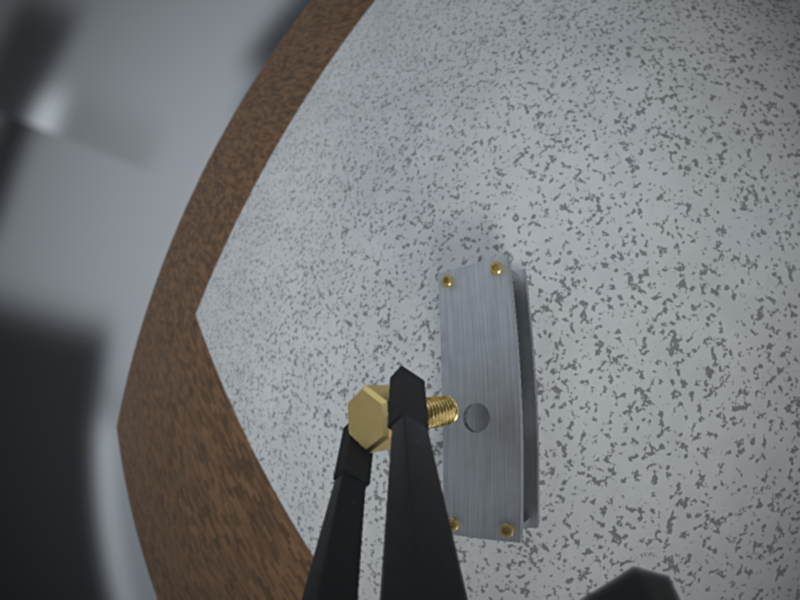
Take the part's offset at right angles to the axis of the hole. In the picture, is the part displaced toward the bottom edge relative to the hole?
No

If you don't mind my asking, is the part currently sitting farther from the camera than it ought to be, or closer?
farther

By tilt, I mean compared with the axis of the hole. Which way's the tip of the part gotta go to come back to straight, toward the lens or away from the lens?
Away

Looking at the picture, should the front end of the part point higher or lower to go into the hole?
lower

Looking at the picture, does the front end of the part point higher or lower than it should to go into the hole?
higher
